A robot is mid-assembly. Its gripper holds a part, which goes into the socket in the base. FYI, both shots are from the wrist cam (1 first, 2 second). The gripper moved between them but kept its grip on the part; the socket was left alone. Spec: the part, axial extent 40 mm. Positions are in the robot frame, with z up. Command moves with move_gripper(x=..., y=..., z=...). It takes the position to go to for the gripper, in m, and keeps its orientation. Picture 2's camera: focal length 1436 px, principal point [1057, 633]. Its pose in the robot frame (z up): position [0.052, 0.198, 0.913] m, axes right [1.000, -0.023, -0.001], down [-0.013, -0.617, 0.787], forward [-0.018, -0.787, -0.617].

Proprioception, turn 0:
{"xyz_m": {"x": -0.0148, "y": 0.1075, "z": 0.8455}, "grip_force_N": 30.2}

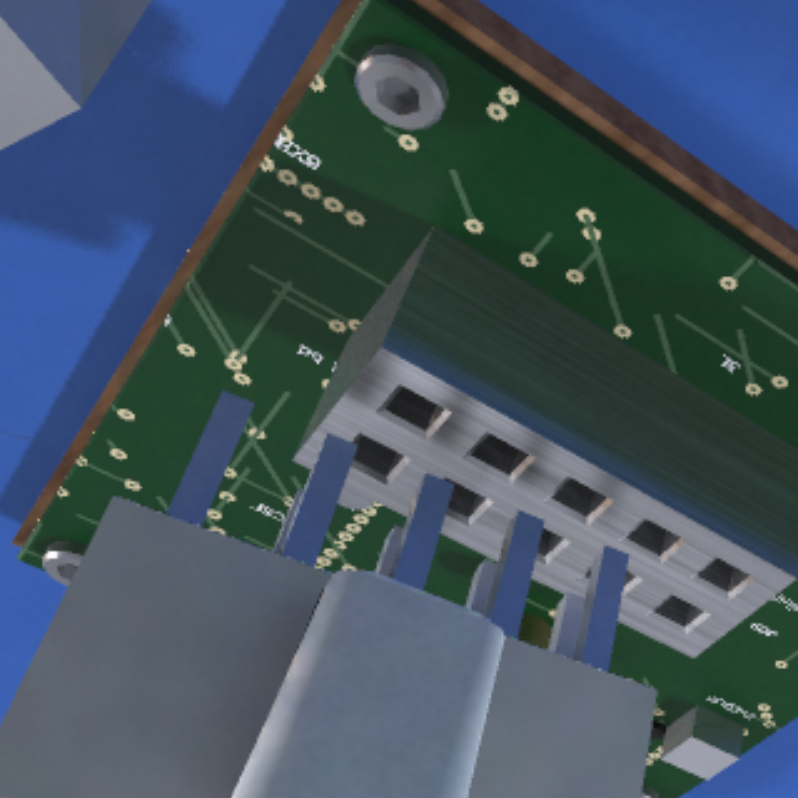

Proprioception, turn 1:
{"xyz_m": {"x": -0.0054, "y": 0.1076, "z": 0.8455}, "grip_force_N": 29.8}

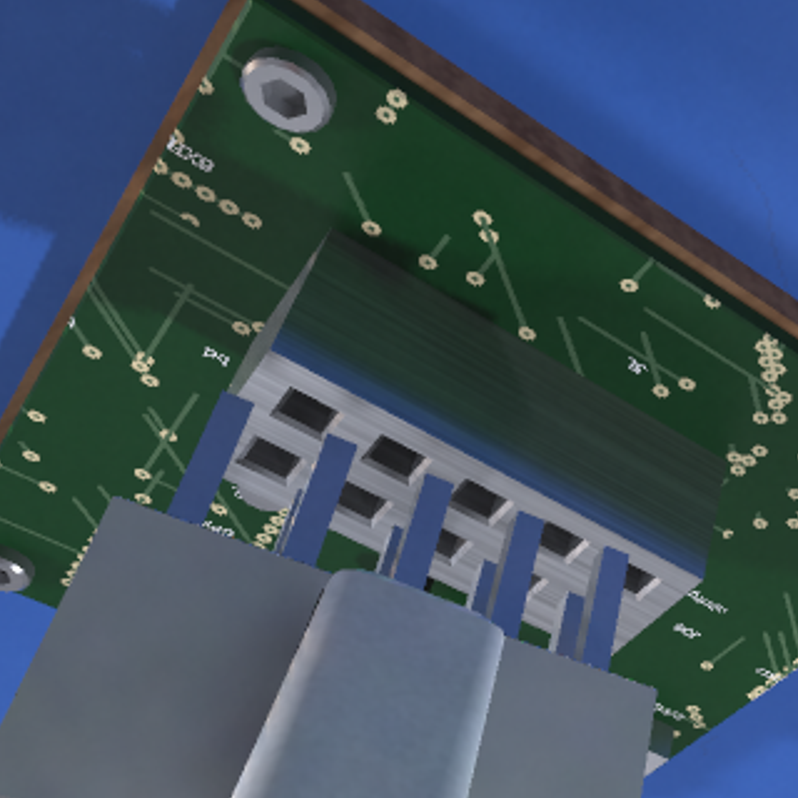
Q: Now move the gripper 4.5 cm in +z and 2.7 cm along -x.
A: move_gripper(x=-0.0324, y=0.1076, z=0.8905)
